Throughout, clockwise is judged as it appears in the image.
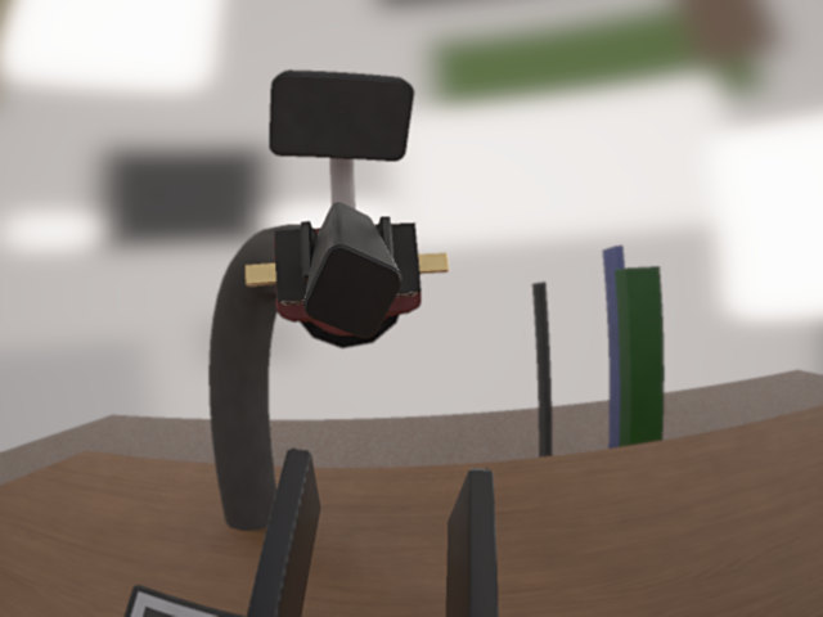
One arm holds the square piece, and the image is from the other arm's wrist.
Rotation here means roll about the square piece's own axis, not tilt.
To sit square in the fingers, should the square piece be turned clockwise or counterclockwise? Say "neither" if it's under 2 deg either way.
counterclockwise
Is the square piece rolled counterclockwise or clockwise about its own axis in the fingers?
clockwise
